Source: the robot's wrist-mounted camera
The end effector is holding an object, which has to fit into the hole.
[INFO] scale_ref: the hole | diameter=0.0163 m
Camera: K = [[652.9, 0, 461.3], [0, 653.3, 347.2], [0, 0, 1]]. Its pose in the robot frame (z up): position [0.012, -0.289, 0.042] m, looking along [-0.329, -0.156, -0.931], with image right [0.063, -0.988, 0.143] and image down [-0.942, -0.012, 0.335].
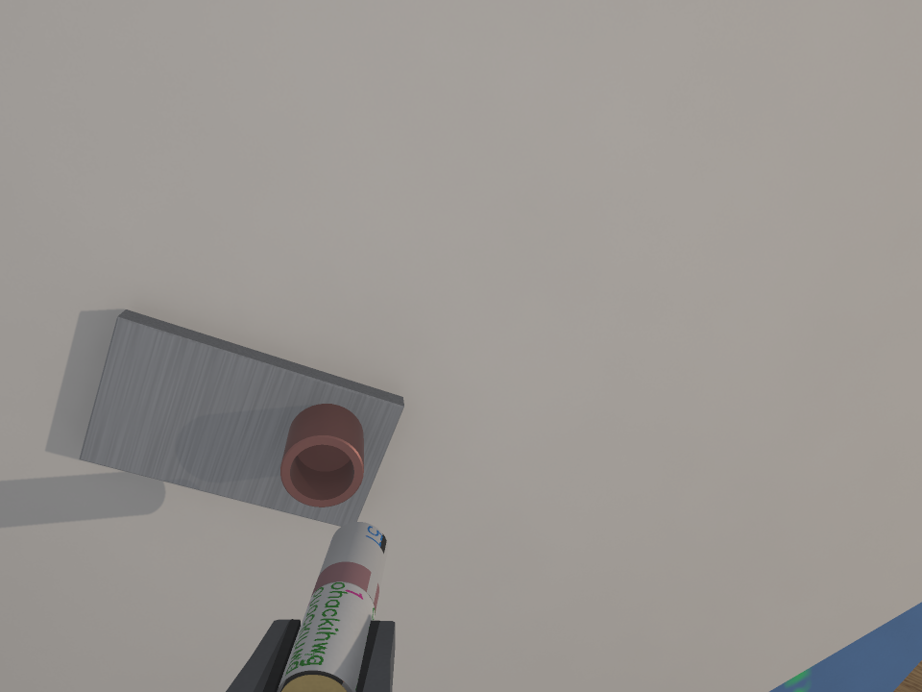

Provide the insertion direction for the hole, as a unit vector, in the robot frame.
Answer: [0.00, 0.00, -1.00]
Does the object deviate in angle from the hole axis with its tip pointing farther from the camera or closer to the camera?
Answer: farther
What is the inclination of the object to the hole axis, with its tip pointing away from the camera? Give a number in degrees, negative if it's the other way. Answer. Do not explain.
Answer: 3
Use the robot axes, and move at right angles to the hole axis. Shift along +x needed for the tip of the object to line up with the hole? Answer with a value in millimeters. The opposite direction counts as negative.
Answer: 14.0
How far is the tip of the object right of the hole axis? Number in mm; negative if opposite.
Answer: 10.3
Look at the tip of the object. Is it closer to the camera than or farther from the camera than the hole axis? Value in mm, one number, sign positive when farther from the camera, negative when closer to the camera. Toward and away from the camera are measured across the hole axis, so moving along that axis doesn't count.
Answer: 13.6
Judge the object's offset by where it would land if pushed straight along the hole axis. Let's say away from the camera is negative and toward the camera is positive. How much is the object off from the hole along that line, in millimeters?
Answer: -13.6 mm
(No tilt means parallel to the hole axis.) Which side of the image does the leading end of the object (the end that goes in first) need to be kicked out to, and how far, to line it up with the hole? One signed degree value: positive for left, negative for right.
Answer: 9°
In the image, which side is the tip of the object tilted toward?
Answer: Right
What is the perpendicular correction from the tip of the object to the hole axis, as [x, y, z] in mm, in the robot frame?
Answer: [14.0, 9.7, 0.0]
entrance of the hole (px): (322, 472)
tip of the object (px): (359, 546)
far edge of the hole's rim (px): (321, 500)
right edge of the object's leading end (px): (388, 548)
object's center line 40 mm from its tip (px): (326, 663)
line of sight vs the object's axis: 34°
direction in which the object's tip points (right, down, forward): [0.01, -0.27, 0.96]
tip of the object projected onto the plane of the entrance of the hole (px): (359, 518)
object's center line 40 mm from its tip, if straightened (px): (359, 674)
